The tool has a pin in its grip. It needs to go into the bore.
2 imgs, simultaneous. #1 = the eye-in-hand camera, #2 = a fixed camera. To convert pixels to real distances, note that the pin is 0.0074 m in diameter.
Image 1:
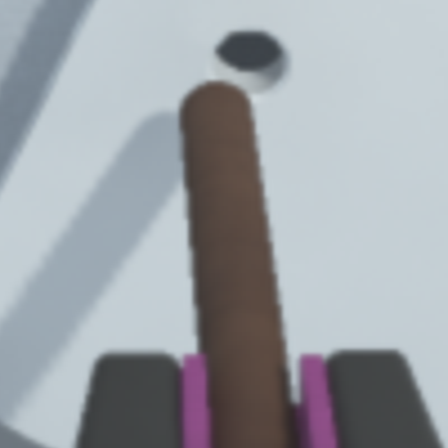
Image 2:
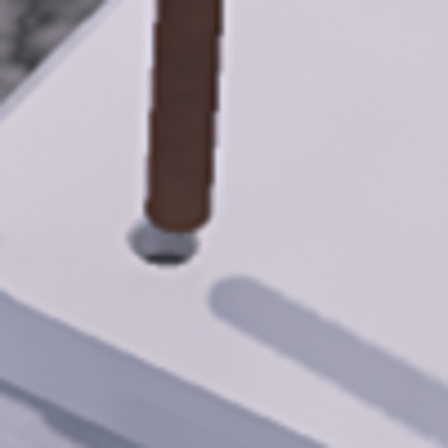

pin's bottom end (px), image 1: (215, 112)
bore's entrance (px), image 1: (248, 65)
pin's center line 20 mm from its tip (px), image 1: (228, 223)
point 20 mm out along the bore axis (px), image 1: (249, 167)
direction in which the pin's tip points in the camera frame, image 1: [-0.02, -0.37, 0.93]
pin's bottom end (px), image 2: (178, 212)
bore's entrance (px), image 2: (166, 239)
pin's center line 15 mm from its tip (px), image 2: (184, 101)
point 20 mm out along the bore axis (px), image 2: (170, 100)
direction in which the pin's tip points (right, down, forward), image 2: [-0.02, 0.86, 0.50]
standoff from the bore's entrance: 7.1 mm
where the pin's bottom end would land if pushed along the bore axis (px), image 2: (176, 260)
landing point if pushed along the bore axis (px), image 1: (216, 78)
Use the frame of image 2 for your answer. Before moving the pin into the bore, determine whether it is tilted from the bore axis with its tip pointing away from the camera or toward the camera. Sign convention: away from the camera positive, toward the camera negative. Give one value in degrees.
-3.9
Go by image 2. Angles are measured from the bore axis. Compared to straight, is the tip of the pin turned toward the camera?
Yes
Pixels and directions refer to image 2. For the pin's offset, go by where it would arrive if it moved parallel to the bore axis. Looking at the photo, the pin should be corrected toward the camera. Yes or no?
No
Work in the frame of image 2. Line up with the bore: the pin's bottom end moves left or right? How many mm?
1.2 mm left
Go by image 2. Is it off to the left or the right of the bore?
right
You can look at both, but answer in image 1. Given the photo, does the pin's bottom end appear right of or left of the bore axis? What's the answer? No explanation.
left
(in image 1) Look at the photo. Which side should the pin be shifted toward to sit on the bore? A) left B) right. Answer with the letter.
B
